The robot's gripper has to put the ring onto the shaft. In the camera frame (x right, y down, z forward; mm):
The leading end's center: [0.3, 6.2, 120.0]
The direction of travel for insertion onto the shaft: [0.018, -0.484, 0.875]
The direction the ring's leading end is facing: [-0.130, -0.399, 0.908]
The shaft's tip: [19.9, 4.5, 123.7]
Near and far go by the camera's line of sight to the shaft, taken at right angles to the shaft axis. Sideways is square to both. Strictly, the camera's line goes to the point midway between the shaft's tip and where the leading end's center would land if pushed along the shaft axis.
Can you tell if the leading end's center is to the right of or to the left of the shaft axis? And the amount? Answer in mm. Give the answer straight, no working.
left, 19.3 mm

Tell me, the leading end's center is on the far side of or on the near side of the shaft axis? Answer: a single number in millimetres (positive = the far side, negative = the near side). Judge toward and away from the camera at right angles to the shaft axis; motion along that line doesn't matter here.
-2.8

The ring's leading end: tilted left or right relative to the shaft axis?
left

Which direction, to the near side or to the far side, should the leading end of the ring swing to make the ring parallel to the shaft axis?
near side
